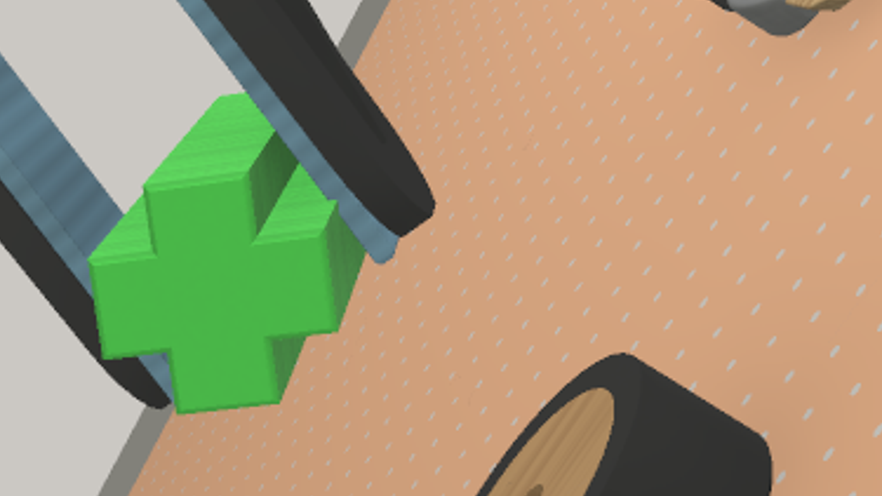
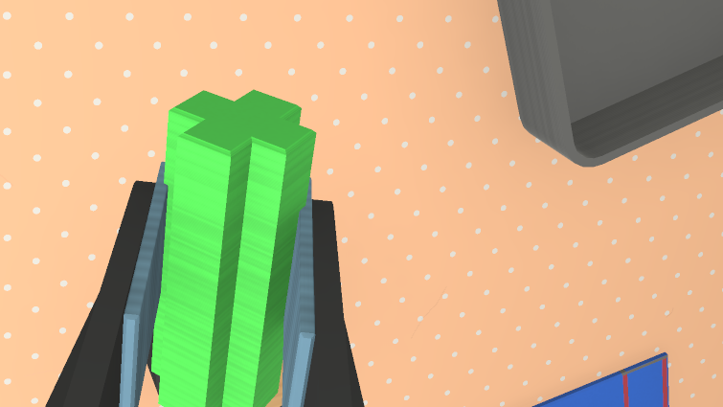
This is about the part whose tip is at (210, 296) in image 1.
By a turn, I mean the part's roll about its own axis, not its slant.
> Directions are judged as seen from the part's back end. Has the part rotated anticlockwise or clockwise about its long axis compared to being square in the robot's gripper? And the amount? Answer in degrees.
Anticlockwise, 29.2°
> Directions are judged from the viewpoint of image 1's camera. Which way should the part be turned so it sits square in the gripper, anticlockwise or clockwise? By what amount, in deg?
Anticlockwise, 29.2°
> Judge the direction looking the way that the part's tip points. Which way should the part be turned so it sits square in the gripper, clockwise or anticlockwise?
Clockwise
